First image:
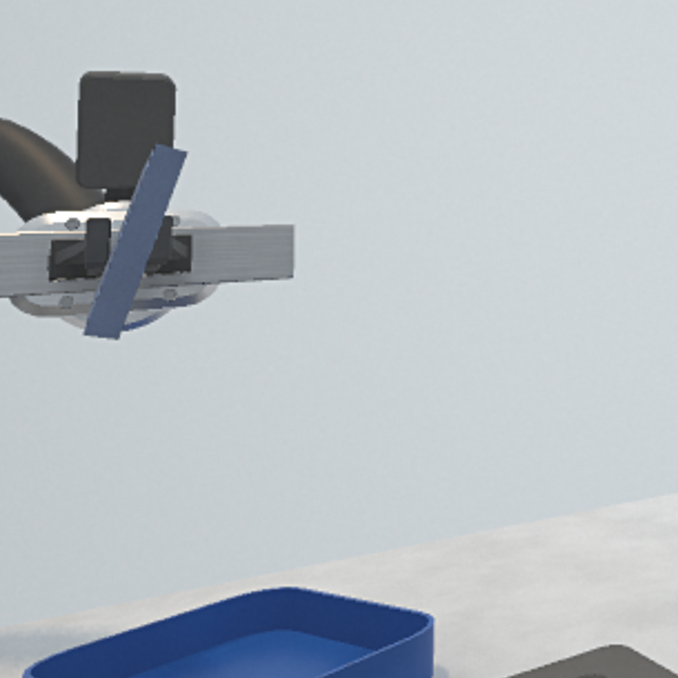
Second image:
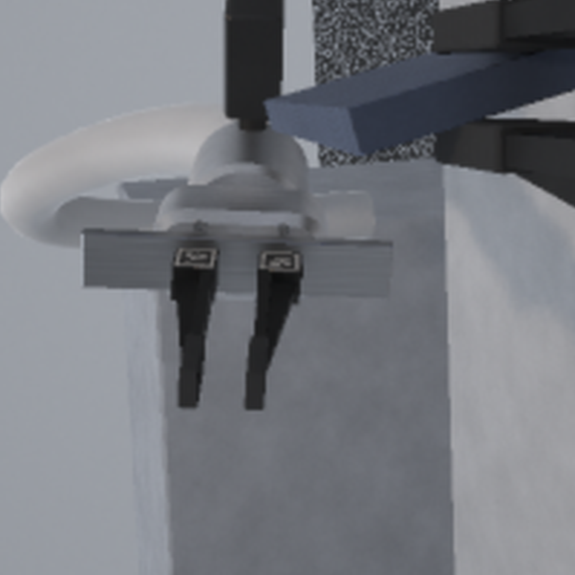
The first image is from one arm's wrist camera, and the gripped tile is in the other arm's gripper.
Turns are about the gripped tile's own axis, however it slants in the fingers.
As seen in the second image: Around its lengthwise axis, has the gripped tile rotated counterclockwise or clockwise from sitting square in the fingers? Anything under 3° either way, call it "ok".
counterclockwise

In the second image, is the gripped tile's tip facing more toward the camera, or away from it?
away

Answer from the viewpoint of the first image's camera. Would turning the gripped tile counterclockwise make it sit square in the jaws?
yes

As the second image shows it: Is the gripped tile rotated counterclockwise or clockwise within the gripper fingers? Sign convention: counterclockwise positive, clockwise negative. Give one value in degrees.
15
